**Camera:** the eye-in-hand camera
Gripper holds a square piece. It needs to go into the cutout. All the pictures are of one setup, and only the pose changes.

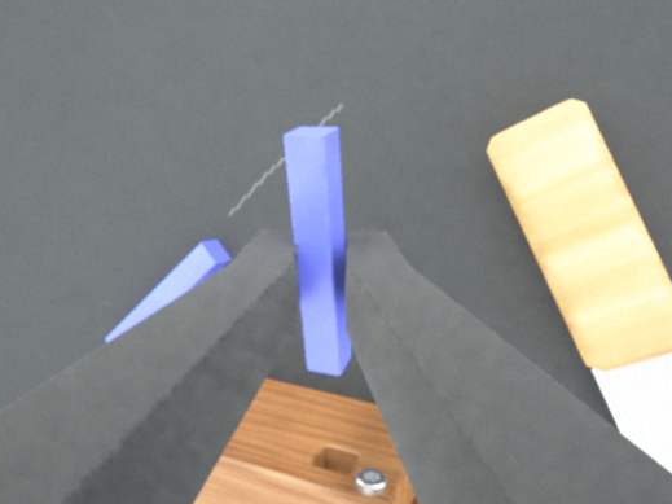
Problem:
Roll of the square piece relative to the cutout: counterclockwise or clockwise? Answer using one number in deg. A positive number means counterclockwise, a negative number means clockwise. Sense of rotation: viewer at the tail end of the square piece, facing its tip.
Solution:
+1.3
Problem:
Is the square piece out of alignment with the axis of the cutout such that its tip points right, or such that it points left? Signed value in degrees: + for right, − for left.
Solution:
+6.6
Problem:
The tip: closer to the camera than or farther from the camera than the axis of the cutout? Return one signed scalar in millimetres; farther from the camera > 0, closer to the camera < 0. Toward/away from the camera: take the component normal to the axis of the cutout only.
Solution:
+3

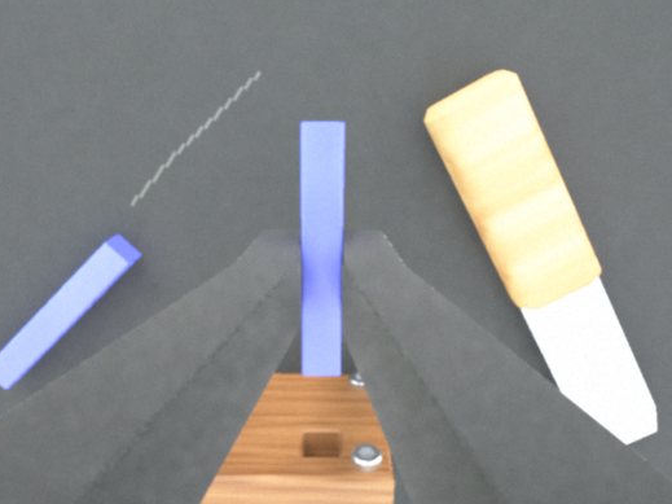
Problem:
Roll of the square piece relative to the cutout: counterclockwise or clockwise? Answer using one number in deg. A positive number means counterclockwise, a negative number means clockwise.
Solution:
0.0
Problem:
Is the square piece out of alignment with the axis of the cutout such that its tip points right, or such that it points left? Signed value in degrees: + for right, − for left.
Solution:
0.0
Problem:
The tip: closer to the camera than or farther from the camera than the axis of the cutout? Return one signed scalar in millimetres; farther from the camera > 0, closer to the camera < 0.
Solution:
0

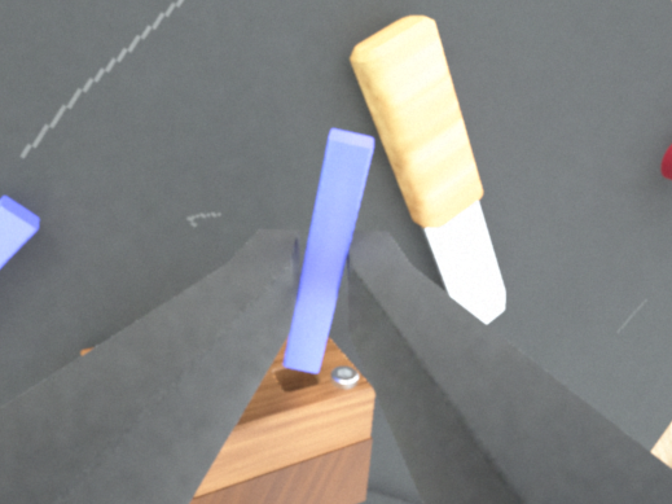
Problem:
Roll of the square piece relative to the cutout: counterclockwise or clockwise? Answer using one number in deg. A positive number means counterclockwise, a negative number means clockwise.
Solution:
-30.4
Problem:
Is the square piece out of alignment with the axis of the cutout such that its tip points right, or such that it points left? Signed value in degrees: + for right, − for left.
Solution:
-7.7
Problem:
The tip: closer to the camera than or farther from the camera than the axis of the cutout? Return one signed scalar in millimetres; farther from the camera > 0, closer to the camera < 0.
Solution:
-4

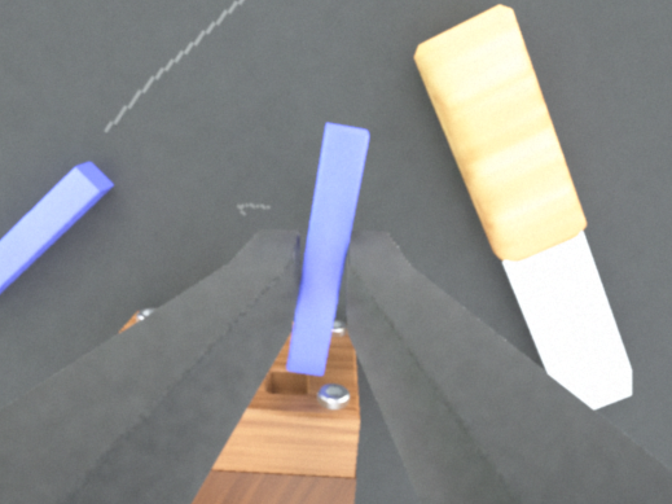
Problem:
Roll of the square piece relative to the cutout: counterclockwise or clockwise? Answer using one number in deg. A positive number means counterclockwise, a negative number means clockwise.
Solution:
0.0
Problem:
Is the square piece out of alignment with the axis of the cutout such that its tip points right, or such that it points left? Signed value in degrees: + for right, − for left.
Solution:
-5.6
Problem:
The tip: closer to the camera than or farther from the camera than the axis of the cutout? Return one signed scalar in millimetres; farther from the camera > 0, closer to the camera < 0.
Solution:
+1
